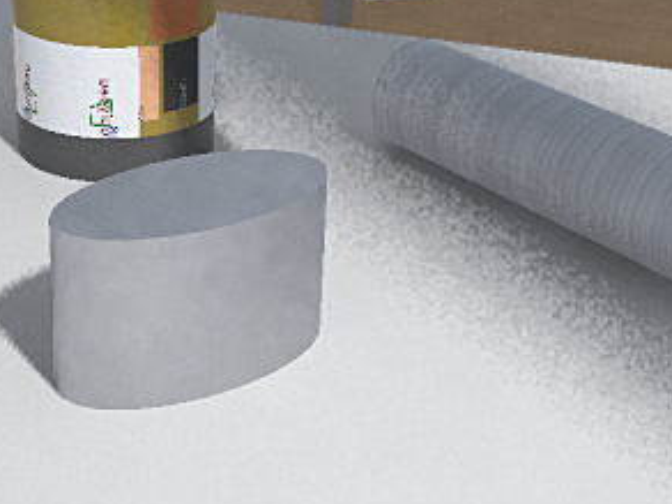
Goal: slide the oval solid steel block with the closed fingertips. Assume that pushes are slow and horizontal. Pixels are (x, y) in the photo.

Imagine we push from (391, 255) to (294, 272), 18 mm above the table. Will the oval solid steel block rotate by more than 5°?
No.
